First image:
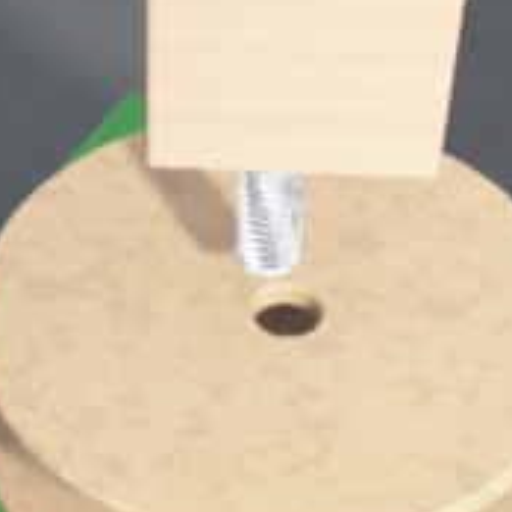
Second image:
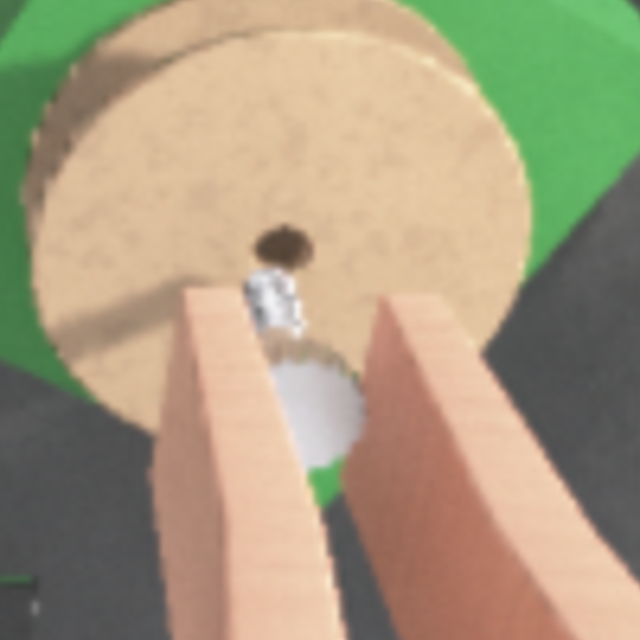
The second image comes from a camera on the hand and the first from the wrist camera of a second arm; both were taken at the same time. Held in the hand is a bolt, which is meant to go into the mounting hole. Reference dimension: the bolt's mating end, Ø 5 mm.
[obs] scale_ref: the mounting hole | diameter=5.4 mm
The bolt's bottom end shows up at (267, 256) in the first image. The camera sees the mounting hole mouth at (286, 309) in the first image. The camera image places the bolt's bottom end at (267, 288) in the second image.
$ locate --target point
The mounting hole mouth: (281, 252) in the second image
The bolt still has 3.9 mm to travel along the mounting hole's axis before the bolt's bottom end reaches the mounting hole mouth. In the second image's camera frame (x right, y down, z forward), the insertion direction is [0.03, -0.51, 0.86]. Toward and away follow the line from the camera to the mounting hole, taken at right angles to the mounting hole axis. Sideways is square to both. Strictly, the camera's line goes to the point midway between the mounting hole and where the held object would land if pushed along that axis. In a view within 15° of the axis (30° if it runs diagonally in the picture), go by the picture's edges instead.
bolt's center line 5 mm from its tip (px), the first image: (269, 206)
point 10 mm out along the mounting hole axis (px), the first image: (293, 215)
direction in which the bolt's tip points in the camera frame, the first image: [-0.03, 0.69, 0.73]
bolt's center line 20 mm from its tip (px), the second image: (294, 413)
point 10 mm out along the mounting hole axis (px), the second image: (300, 309)
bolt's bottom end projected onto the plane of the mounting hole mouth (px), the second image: (260, 267)
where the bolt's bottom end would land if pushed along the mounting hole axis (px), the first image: (264, 292)
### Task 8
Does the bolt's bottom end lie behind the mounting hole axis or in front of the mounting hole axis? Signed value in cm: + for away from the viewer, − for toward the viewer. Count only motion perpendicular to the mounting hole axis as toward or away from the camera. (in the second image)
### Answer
0.09
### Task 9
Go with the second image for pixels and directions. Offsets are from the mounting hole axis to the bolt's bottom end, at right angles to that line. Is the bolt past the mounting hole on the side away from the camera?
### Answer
Yes
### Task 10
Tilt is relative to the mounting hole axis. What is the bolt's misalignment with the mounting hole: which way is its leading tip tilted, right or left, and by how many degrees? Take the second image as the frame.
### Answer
Right, 3 degrees
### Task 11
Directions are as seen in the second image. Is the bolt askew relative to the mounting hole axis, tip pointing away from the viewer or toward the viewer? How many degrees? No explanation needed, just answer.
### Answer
away, 1 degree
